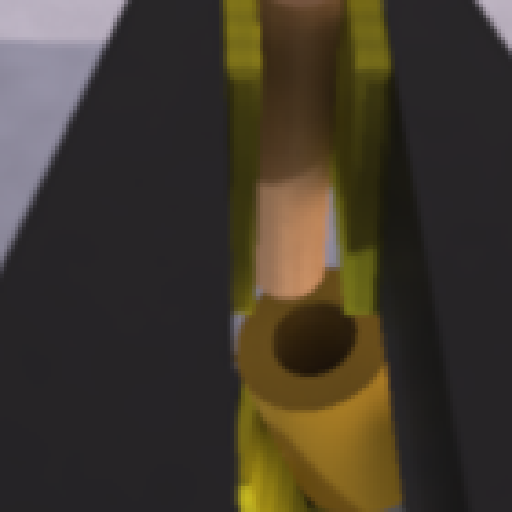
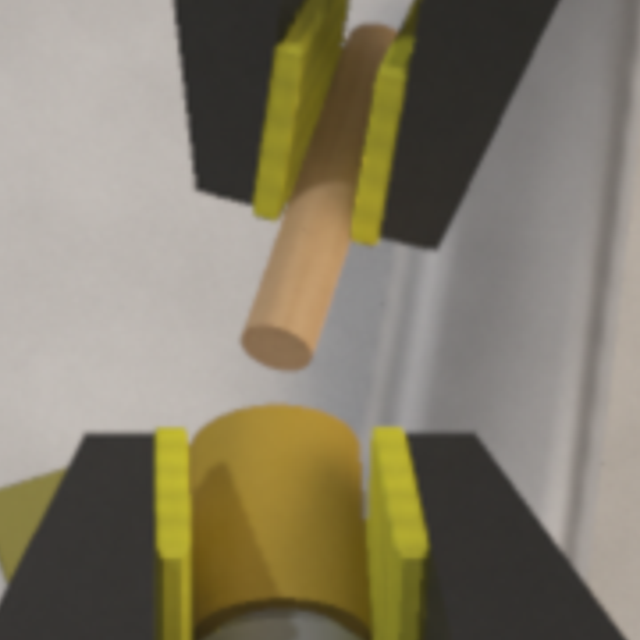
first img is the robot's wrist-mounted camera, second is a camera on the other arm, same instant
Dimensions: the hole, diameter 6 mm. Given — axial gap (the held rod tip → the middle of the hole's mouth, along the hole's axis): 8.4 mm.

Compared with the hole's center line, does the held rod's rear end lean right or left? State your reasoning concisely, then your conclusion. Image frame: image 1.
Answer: Tip at (286, 265)
20 mm back along its center line: (295, 72)
If it were straight, that would be at (197, 75)
The difference has a component of 89.3 px right
At about 16.78 px/mm, that's 89.3 / 16.78 = 5.3 mm
Its rear end leans asin(5.3 / 20) = 15° that way, so its tip points left
Final answer: Right
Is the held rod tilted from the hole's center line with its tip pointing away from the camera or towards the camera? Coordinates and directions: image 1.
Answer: Away
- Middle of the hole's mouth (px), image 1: (314, 337)
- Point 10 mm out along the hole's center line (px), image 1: (275, 253)
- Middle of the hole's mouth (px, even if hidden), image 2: (274, 453)
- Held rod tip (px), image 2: (276, 348)
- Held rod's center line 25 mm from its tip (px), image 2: (366, 83)
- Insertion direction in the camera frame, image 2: [-0.01, 0.76, -0.64]
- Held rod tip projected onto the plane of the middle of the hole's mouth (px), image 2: (279, 453)
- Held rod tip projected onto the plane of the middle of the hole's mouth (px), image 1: (319, 336)
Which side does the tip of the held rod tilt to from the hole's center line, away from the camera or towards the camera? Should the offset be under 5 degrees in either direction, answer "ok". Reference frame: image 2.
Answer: ok
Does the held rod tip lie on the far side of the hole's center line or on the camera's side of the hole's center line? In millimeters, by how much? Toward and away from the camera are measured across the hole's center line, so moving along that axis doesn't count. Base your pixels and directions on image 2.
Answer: 0.0 mm
